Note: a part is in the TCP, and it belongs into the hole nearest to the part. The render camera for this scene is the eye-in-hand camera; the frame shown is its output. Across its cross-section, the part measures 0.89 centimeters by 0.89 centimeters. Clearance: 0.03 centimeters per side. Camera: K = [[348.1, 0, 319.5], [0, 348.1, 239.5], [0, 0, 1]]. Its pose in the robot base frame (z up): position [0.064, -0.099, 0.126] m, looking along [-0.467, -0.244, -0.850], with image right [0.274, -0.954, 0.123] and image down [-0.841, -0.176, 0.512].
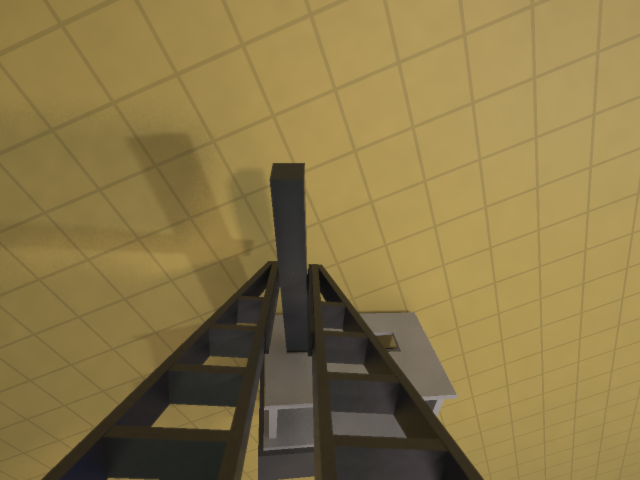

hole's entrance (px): (297, 344)
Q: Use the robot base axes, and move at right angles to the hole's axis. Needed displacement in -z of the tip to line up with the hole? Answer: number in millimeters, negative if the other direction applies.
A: 1
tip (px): (297, 340)
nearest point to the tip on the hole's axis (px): (297, 338)
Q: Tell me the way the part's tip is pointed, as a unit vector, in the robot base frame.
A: [-0.94, -0.28, -0.17]
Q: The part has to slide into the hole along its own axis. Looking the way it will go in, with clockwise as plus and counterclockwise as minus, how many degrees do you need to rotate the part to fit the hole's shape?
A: -6°
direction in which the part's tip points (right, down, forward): [-0.01, 0.76, 0.65]
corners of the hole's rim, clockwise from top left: (285, 336), (307, 336), (309, 353), (286, 353)
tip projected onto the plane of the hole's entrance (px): (297, 347)
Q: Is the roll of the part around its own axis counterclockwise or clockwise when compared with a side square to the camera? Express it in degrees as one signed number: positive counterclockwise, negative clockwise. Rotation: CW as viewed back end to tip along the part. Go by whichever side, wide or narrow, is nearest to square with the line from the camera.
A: -5
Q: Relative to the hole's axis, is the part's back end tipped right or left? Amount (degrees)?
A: 4 degrees left
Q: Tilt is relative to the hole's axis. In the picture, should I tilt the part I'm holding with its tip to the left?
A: Yes
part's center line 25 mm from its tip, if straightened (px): (301, 294)
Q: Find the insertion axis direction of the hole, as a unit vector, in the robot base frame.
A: [-0.98, -0.19, 0.00]
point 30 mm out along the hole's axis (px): (301, 289)
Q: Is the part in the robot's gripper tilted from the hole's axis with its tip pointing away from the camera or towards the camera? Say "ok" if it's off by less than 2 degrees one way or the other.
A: away
